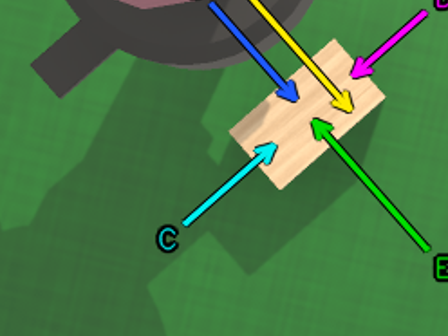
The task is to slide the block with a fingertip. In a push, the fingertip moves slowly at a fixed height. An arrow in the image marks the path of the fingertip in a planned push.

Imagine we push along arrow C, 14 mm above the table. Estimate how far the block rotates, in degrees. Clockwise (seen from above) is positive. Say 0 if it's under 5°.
0
